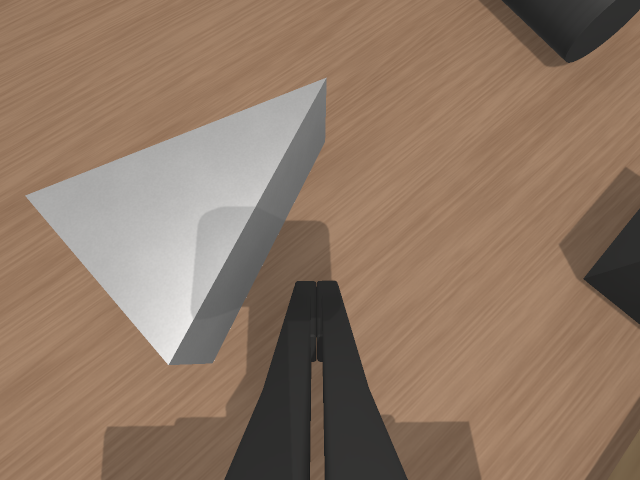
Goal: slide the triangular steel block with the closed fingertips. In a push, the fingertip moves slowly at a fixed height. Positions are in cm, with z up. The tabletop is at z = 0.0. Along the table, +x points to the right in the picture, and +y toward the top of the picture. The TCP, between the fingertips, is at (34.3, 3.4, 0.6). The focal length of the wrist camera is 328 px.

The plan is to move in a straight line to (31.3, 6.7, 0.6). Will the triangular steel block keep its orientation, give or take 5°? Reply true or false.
false
